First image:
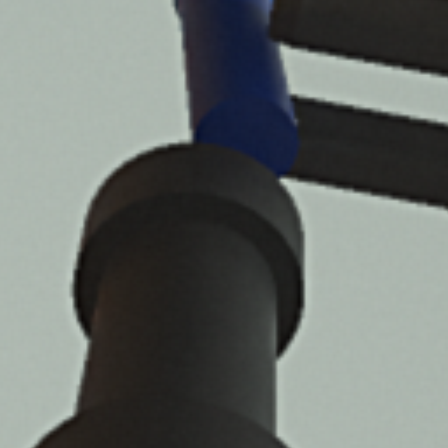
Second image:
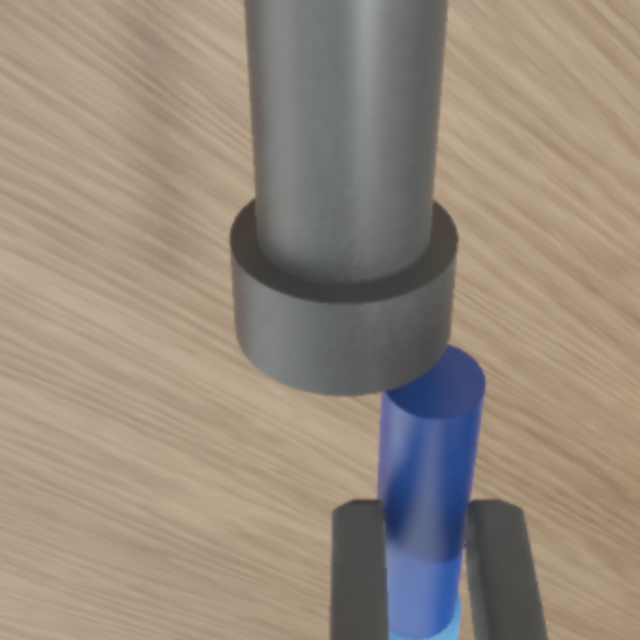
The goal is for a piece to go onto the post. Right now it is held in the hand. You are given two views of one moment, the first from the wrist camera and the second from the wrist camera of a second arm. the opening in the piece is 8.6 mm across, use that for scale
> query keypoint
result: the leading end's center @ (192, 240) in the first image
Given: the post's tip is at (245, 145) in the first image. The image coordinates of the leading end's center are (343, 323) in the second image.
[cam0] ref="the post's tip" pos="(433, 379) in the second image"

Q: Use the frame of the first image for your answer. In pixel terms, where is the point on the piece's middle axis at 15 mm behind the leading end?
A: (183, 338)

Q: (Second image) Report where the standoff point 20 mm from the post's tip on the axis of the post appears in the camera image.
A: (451, 177)

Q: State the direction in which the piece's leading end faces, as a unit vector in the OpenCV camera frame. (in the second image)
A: [-0.01, 0.85, 0.53]

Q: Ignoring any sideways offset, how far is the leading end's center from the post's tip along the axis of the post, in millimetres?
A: 3.3 mm

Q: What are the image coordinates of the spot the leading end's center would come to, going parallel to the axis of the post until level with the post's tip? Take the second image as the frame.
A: (342, 352)

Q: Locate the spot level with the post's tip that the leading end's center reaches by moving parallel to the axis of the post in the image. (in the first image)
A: (191, 221)

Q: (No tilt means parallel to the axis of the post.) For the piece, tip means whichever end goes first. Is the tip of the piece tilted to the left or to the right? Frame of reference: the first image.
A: The tip is tilted to the right.

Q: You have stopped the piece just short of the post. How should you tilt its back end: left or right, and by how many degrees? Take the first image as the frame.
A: Right, 5°

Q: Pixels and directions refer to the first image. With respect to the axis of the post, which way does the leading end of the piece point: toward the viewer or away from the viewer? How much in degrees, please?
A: 1° away

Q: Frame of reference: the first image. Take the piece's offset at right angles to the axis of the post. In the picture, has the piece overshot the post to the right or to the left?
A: It has overshot to the left.

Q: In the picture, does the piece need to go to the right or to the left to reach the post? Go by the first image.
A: It needs to go to the right.

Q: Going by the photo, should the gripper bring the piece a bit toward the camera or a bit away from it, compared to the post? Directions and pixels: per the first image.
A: A bit toward the camera, 6.2 mm.
